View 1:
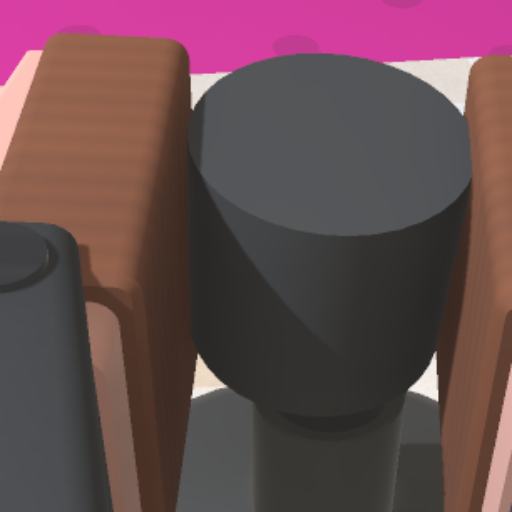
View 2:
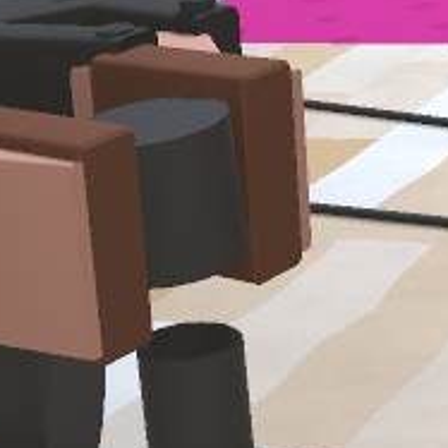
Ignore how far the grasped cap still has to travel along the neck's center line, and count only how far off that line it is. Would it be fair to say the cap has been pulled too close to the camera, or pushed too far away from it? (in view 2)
pushed
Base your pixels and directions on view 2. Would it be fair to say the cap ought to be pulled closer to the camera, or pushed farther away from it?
pulled
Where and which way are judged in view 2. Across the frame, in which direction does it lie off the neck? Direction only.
left
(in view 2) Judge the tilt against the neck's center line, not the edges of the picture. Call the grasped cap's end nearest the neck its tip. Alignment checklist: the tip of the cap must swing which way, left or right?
left
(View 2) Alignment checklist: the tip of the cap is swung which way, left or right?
right
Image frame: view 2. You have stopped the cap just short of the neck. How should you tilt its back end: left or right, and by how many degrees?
Right, 3°
